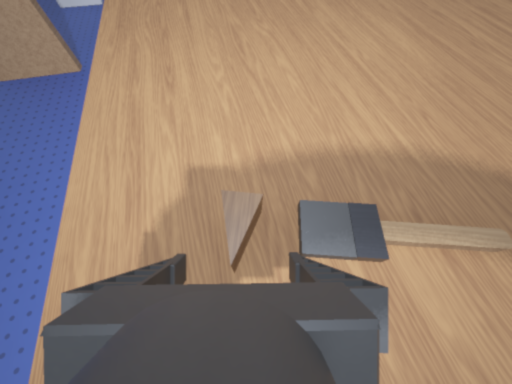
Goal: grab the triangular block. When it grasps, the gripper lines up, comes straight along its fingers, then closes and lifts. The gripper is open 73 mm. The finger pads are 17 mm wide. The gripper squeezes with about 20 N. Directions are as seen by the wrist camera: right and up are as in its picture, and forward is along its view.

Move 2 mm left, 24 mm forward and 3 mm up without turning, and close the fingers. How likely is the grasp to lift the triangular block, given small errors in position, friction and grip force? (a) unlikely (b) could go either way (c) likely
c
